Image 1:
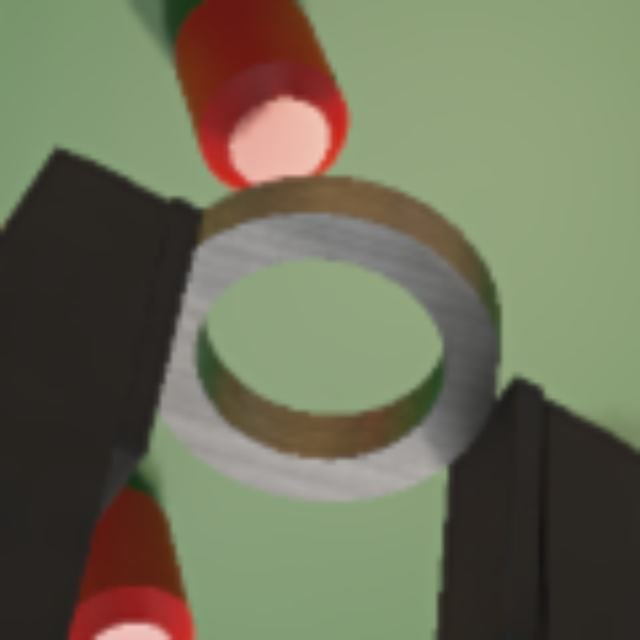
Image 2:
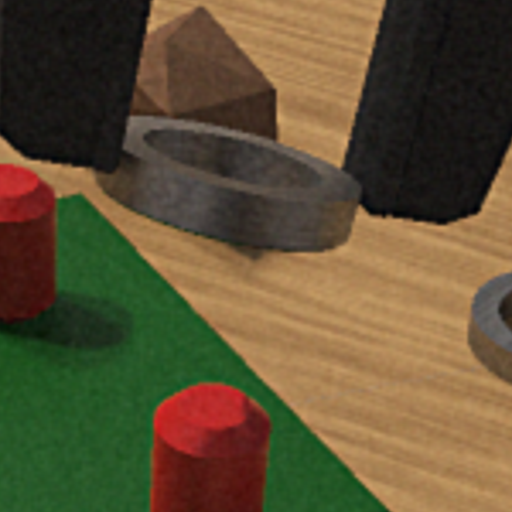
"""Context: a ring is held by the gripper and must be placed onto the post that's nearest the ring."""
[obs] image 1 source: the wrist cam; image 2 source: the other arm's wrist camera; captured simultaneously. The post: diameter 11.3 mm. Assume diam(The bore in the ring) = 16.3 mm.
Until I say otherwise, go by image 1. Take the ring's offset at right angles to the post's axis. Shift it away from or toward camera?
Toward
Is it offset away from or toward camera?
Away
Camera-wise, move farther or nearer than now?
Nearer
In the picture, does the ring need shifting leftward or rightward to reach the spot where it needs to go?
It needs shifting rightward.
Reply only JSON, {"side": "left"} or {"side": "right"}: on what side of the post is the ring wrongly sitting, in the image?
{"side": "left"}
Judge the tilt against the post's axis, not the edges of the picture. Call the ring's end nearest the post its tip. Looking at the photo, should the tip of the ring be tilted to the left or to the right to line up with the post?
To the left.
